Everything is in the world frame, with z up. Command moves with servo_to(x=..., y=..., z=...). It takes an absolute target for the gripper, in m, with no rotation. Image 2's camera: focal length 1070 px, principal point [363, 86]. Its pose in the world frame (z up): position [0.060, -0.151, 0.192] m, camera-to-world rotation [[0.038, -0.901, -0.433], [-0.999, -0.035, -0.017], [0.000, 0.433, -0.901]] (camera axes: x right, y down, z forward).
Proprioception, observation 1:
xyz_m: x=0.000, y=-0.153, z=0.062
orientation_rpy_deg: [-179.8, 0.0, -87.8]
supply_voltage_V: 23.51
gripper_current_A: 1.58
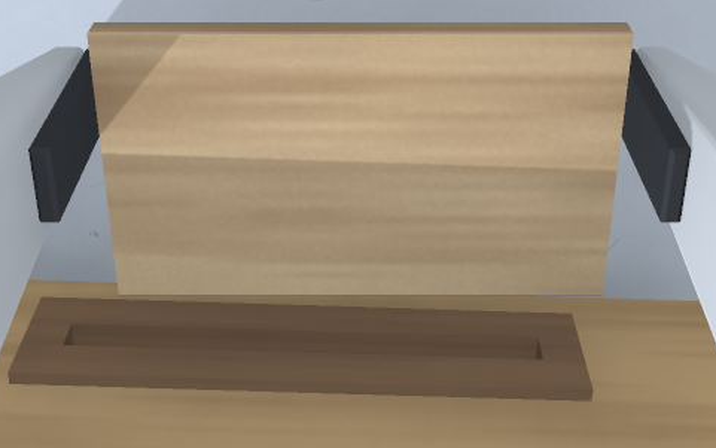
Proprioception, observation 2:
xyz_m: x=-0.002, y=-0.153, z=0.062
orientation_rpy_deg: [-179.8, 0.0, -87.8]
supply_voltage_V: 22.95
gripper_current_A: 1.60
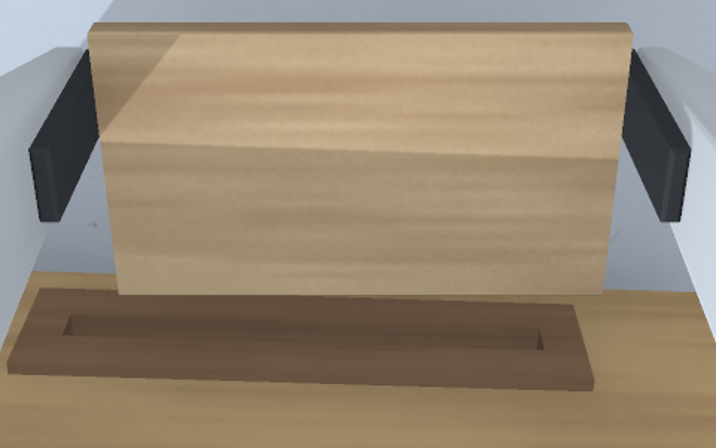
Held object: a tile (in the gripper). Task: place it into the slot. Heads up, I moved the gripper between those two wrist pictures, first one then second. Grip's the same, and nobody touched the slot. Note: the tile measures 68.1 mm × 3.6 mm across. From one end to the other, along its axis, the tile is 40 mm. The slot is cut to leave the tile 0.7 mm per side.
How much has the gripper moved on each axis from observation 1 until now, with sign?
x=-0.002, y=0.000, z=0.000
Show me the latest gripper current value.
1.60 A
